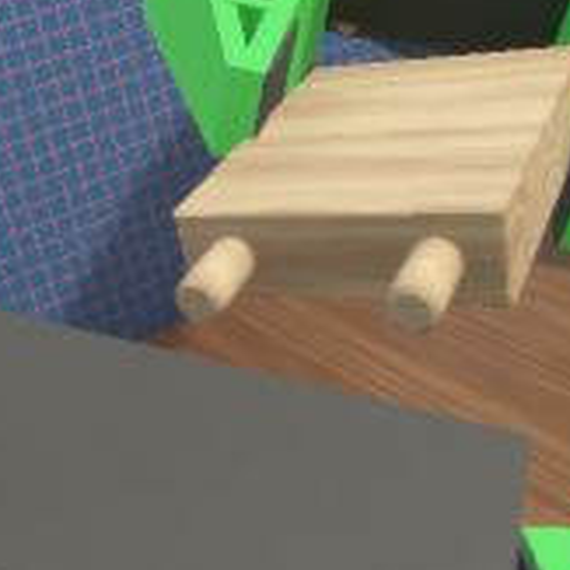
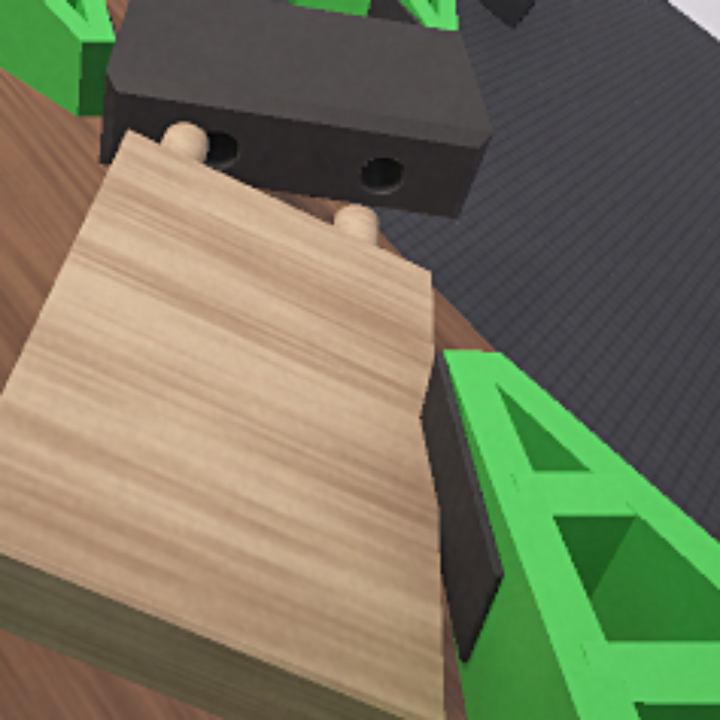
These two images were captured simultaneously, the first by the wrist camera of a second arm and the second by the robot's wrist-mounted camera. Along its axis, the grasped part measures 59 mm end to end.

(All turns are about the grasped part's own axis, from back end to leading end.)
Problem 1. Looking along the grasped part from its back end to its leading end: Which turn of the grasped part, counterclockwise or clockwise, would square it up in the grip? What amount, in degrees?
Counterclockwise, 23°

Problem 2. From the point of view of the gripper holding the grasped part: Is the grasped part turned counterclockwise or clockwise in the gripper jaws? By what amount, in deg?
Clockwise, 23°

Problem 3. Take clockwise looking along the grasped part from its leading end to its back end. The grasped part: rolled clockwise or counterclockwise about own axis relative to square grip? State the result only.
Counterclockwise

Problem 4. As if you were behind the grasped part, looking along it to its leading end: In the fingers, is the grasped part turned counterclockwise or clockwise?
Clockwise
